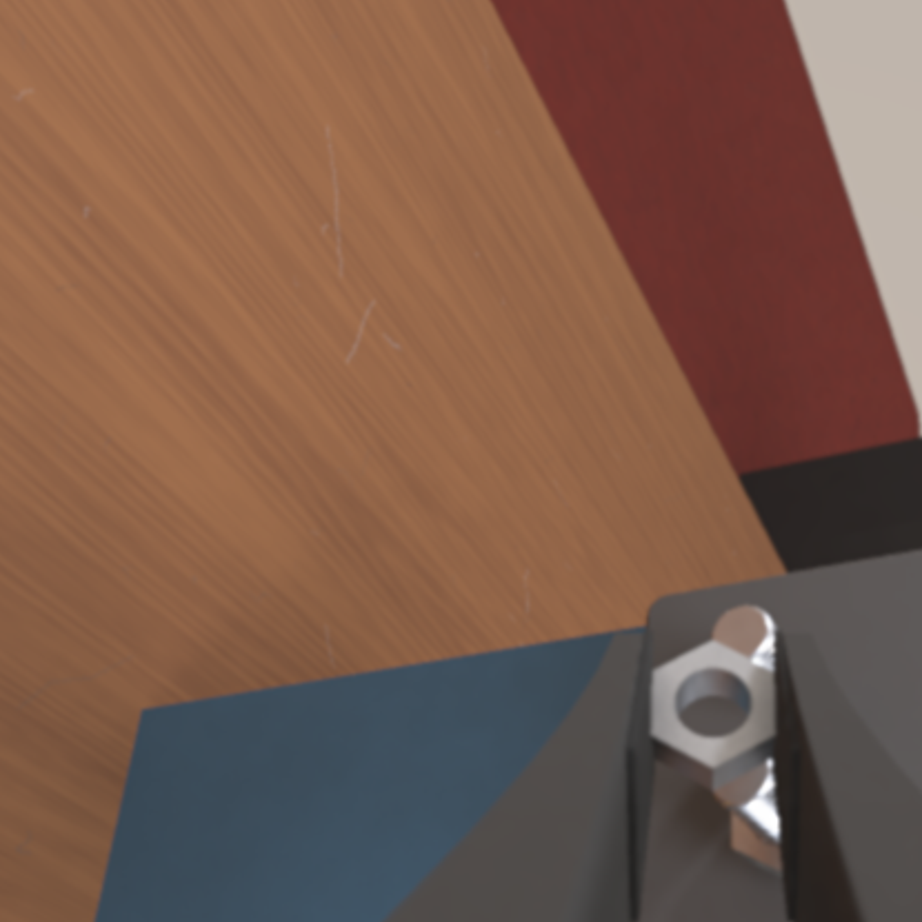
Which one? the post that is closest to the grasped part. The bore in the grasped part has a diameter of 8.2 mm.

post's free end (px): (739, 773)
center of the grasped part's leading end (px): (713, 729)
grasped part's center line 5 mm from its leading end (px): (713, 709)
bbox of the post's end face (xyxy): [709, 742, 771, 805]
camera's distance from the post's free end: 14.7 cm
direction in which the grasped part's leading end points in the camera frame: [0.00, 0.45, 0.89]
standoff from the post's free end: 10 mm
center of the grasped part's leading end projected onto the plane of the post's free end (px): (742, 759)
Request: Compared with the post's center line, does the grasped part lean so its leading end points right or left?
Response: left
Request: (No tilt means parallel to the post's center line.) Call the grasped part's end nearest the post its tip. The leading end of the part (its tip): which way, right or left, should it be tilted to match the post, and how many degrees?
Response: Right, 21°
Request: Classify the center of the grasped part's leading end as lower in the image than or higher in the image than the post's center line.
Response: higher
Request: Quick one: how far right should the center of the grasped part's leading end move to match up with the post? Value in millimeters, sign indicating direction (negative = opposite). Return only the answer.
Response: 0
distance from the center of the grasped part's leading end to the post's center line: 2 mm
